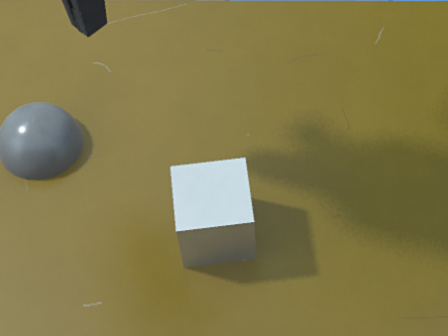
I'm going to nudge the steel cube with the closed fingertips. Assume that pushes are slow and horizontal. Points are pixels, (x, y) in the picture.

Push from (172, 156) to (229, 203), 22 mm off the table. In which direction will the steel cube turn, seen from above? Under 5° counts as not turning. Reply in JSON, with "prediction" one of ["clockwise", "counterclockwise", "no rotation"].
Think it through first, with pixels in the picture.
In the picture, it goes mostly right.
The center of mass is at (214, 213).
The push's line passes above the center of mass.
Pushing right, above the center of mass, turns it clockwise.
Answer: {"prediction": "clockwise"}
